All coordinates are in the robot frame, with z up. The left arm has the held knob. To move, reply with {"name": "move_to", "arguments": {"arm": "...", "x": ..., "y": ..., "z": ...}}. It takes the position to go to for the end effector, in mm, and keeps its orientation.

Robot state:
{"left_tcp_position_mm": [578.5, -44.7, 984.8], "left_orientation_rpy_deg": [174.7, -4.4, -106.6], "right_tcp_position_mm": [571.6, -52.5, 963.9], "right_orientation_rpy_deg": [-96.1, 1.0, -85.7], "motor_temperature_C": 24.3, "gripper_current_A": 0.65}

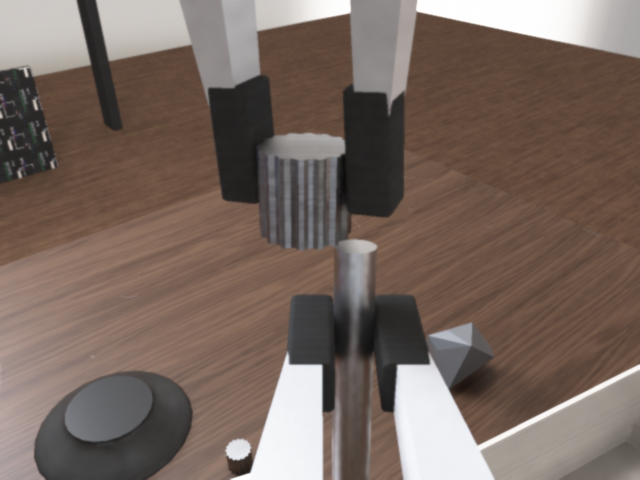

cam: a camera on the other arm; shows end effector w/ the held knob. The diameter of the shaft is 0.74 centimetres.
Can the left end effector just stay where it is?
{"name": "move_to", "arguments": {"arm": "left", "x": 578.5, "y": -44.7, "z": 984.8}}
